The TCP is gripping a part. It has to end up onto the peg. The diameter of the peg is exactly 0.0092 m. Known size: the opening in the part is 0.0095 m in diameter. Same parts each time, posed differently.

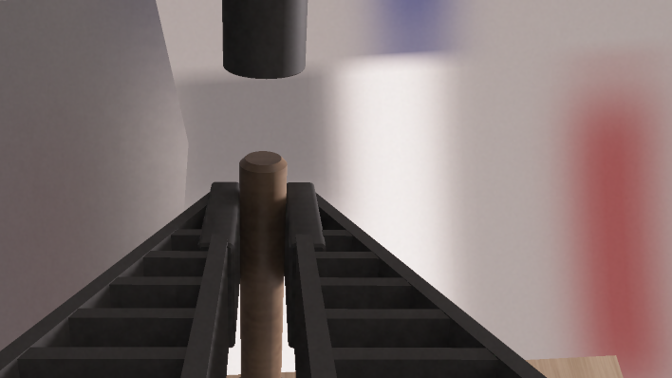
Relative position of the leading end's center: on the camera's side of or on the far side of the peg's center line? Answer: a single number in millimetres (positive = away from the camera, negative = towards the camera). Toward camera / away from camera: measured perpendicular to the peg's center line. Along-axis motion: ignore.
0.0

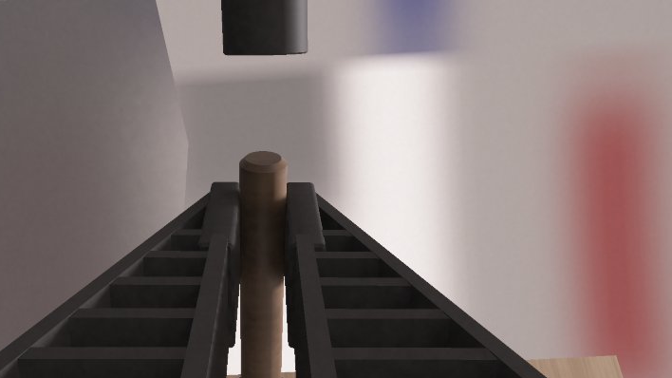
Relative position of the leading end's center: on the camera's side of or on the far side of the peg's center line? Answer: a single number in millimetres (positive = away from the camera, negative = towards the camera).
-2.8

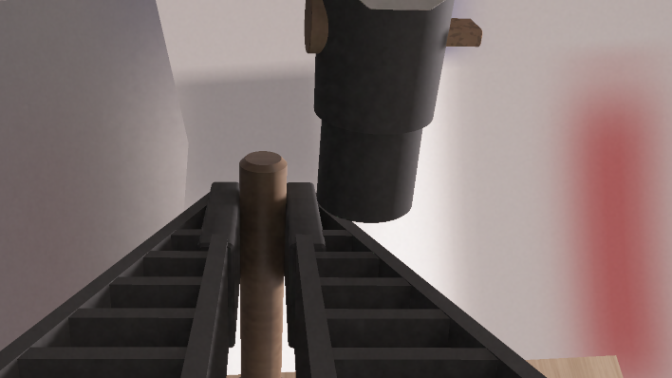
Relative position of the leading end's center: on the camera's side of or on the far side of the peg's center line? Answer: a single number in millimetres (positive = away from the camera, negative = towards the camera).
-28.7

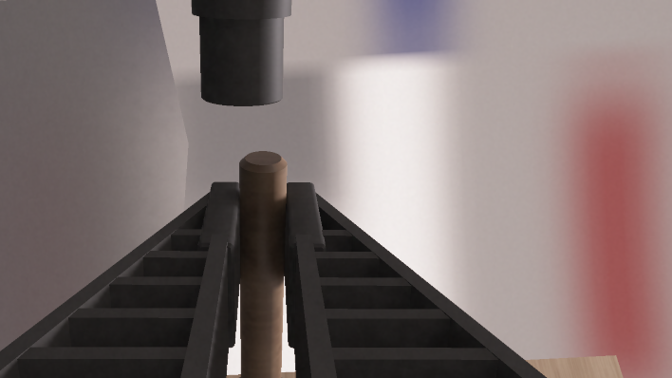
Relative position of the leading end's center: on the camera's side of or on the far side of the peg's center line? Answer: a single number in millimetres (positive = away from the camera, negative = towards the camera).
-1.5

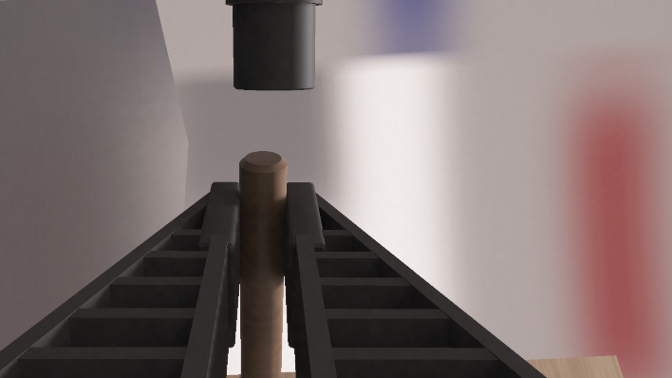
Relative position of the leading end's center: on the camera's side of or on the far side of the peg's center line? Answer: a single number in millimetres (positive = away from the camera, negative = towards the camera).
0.1
